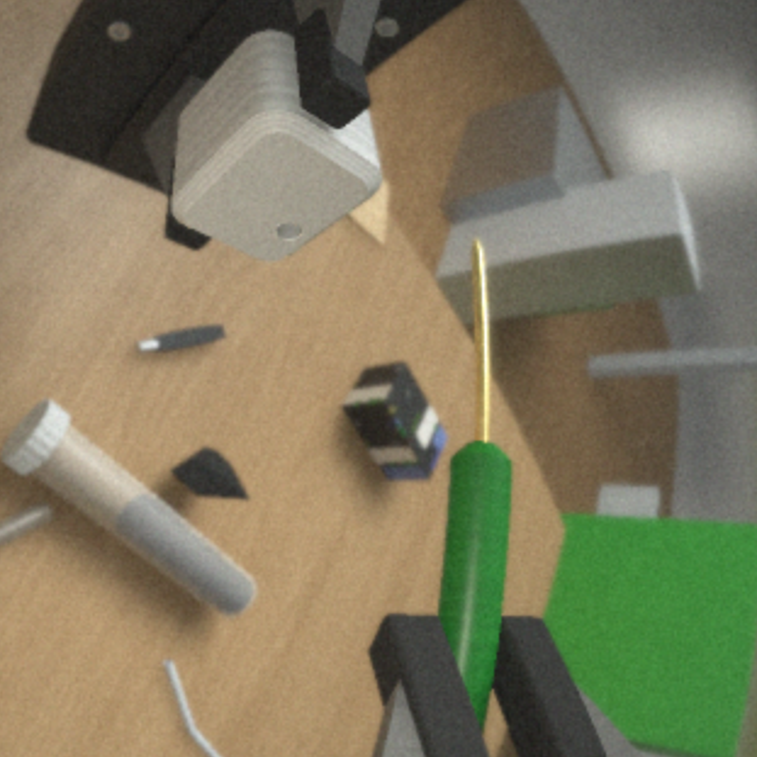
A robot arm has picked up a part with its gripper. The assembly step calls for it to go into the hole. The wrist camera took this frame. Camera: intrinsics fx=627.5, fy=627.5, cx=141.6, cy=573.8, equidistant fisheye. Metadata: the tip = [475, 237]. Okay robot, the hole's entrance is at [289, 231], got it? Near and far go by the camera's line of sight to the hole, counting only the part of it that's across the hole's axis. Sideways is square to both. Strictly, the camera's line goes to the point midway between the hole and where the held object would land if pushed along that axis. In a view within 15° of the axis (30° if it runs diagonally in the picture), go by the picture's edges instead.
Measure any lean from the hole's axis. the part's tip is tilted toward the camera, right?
yes
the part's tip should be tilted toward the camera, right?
no
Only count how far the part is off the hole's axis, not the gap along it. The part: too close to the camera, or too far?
Too close
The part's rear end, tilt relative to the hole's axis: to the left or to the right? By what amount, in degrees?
6° left
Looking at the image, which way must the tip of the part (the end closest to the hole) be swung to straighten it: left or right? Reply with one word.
left
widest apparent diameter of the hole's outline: 25 px
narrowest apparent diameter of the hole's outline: 16 px
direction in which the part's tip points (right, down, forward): [0.12, -0.99, 0.01]
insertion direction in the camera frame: [0.09, -0.98, 0.18]
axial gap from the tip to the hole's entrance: 9.8 mm
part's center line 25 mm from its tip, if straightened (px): [505, 393]
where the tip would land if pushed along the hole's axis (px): [463, 189]
